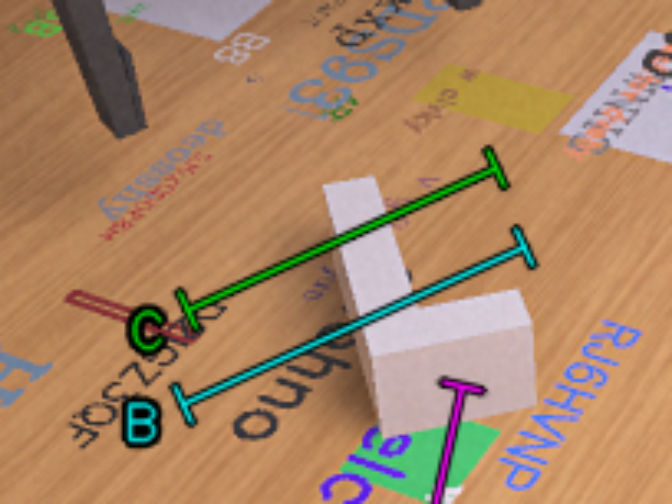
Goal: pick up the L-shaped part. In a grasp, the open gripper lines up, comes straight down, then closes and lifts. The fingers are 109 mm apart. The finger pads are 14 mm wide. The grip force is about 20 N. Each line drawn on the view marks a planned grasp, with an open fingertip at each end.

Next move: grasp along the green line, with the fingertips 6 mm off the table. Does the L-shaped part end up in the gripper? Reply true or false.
false
